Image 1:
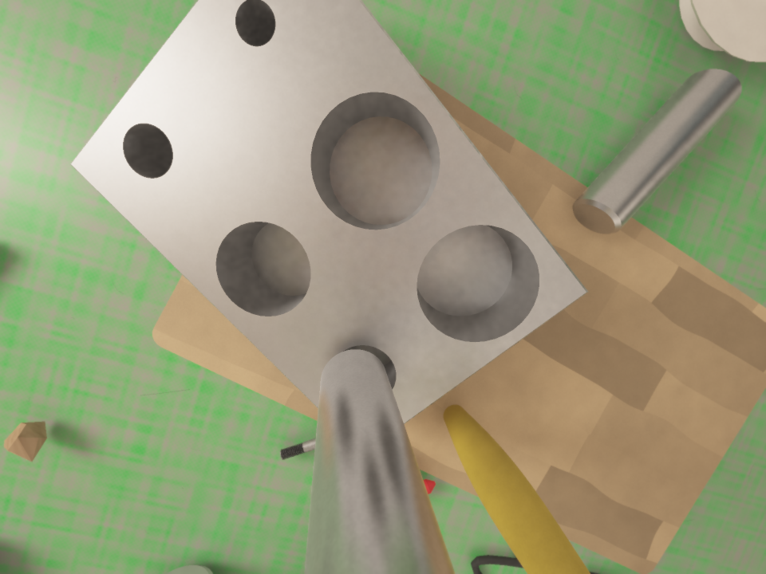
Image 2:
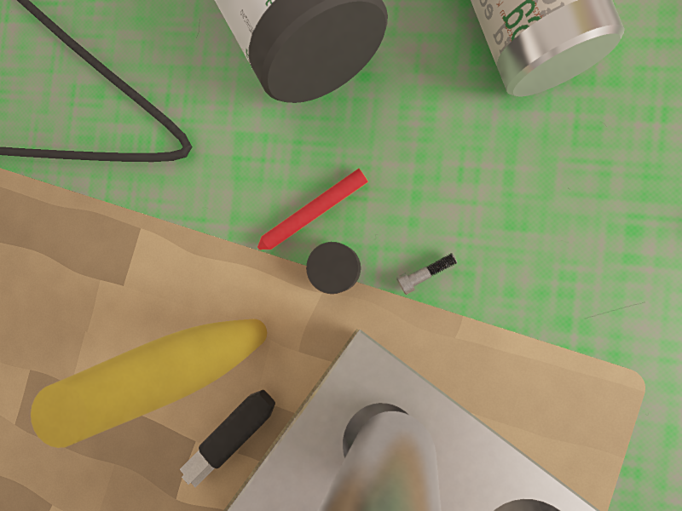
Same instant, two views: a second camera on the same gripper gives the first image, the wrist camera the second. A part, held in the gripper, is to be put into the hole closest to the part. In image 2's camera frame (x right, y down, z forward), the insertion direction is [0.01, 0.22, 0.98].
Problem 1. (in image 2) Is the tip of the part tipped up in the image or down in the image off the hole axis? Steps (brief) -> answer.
Tip at (395, 451)
30 mm back along its center line: (387, 488)
If it were straight, that would be at (408, 479)
The difference has a component of 10.0 px down in the image
At about 3.97 px/mm, that's 10.0 / 3.97 = 2.5 mm
Its back end leans asin(2.5 / 30) = 5° that way, so its tip points up in the image
Final answer: Up
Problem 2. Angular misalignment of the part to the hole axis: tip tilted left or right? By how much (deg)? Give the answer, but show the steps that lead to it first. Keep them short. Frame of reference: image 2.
Tip at (395, 451)
30 mm back along its center line: (387, 488)
If it were straight, that would be at (408, 479)
The difference has a component of 20.6 px left
At about 3.61 px/mm, that's 20.6 / 3.61 = 5.7 mm
Its back end leans asin(5.7 / 30) = 11° that way, so its tip points right
Final answer: 11° right
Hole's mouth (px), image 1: (363, 375)
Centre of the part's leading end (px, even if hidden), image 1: (353, 378)
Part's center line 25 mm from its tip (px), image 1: (357, 411)
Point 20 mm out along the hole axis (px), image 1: (357, 401)
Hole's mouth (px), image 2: (382, 444)
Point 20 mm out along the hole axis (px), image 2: (388, 460)
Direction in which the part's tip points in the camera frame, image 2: [0.20, 0.13, 0.97]
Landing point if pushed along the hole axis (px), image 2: (393, 447)
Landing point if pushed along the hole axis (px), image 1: (355, 371)
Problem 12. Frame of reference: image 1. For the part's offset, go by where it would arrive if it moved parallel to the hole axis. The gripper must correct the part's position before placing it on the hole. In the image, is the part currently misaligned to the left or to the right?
To the left
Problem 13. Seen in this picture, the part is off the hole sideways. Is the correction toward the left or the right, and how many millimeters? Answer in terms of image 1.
Toward the right, 3.9 mm
